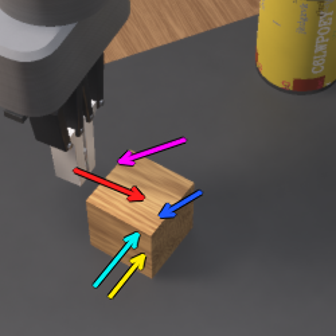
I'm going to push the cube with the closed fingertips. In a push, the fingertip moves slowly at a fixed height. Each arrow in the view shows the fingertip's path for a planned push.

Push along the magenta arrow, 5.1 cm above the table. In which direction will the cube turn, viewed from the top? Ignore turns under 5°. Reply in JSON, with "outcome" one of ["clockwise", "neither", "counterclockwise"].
{"outcome": "counterclockwise"}
